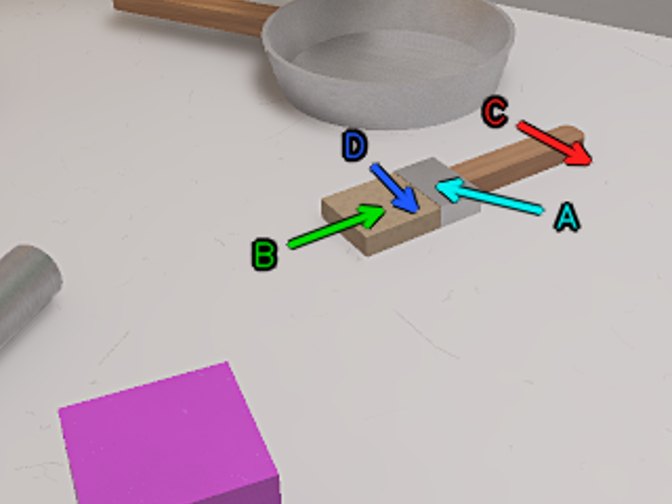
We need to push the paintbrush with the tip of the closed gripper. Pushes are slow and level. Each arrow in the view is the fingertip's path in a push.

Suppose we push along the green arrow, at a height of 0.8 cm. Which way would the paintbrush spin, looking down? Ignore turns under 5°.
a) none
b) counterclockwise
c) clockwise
a
